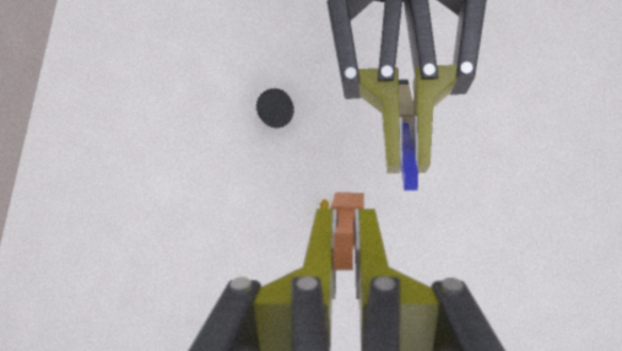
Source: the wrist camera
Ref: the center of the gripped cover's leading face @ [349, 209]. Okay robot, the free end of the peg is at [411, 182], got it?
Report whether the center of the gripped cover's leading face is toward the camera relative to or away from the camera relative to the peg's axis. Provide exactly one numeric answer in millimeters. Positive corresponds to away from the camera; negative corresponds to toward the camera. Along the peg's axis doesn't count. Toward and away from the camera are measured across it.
-5.9
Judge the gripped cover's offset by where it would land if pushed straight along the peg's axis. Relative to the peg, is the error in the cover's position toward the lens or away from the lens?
Toward the lens
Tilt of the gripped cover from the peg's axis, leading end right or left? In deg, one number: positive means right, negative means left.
-1
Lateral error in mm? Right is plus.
-23.2 mm
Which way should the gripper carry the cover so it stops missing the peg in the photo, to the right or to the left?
It should carry it to the right.
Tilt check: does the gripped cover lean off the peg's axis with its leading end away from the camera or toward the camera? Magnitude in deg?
Away, 16 degrees
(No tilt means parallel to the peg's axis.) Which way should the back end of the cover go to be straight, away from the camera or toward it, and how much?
Away from the camera, 16 degrees.
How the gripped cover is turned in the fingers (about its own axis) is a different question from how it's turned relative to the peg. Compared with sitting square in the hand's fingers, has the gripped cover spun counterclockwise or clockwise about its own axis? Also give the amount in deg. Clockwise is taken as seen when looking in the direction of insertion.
Clockwise, 1 degree
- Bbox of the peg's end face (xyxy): [403, 173, 418, 190]
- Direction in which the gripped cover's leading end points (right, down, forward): [0.07, -0.30, 0.95]
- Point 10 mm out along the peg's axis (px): [413, 194]
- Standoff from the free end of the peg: 29.6 mm
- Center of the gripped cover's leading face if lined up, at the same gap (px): [417, 220]
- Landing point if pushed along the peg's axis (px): [351, 172]
